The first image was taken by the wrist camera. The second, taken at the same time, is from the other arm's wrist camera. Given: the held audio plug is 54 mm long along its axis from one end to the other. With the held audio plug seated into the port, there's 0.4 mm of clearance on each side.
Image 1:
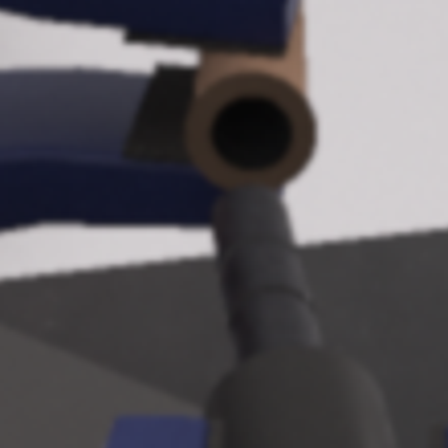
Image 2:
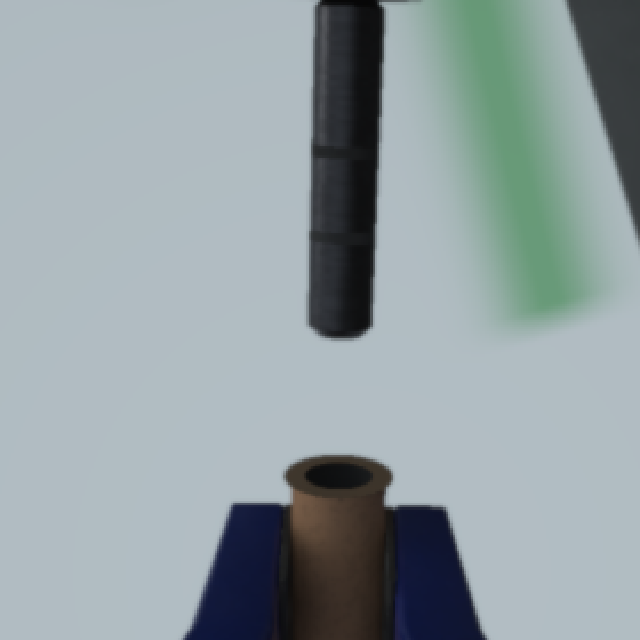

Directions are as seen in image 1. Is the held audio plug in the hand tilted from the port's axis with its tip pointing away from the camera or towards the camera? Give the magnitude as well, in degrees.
towards, 2°
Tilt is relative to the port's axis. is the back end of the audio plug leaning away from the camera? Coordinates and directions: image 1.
yes
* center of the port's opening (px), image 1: (251, 133)
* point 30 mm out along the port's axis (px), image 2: (341, 177)
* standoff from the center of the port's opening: 15.2 mm
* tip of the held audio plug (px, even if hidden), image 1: (248, 214)
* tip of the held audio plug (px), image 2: (339, 334)
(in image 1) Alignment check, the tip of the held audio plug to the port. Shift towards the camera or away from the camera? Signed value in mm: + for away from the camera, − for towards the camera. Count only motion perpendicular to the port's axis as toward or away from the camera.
0.1
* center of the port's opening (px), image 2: (338, 475)
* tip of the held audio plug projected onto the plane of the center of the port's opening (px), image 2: (338, 477)
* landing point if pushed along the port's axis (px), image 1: (248, 132)
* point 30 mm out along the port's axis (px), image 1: (251, 307)
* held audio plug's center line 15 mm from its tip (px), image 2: (344, 174)
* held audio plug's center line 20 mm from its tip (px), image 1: (276, 347)
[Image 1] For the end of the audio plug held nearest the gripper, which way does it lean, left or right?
right
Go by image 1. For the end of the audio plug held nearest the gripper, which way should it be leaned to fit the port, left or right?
left
